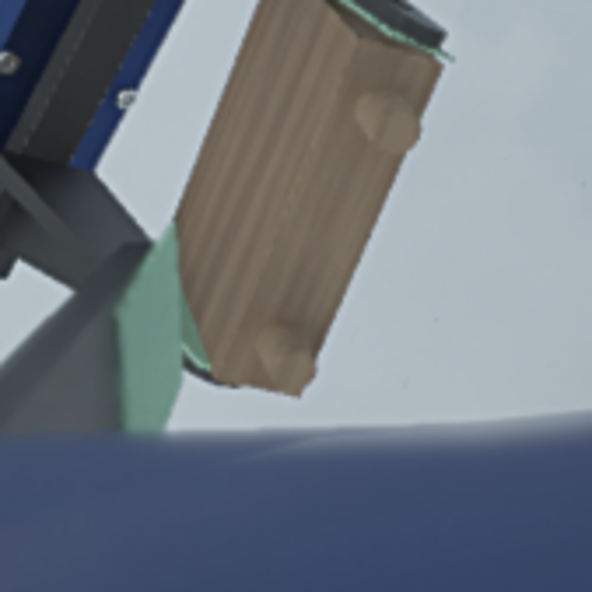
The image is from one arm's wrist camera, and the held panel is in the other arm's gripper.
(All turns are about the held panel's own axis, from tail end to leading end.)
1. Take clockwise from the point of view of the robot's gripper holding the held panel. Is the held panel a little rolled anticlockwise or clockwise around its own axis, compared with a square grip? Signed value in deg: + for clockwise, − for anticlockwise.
+7.5

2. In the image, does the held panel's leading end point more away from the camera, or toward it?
toward
